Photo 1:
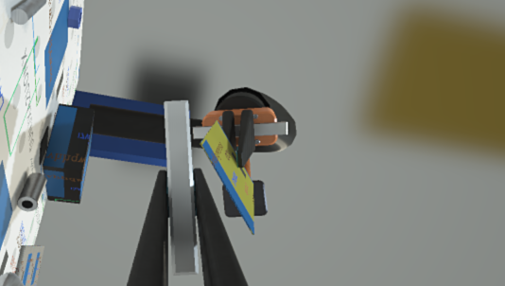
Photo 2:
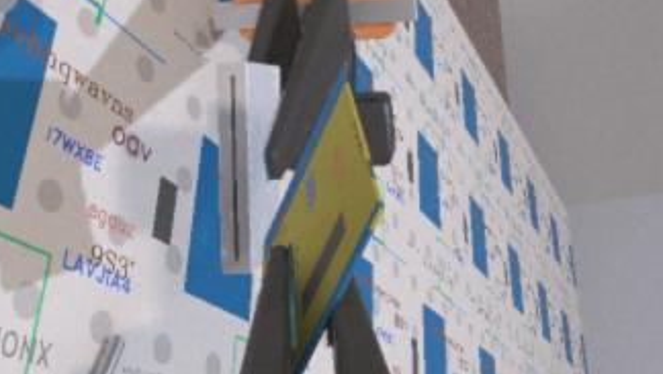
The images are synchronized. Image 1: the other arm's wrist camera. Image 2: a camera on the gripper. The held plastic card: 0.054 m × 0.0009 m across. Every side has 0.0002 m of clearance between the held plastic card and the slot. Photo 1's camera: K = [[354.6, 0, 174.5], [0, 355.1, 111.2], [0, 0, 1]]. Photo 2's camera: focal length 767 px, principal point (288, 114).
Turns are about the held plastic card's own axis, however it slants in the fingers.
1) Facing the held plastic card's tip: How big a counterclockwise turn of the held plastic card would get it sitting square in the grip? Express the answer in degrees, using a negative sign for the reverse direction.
-26
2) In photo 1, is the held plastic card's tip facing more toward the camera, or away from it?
toward
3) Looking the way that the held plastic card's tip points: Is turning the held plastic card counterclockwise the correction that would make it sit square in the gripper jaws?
yes
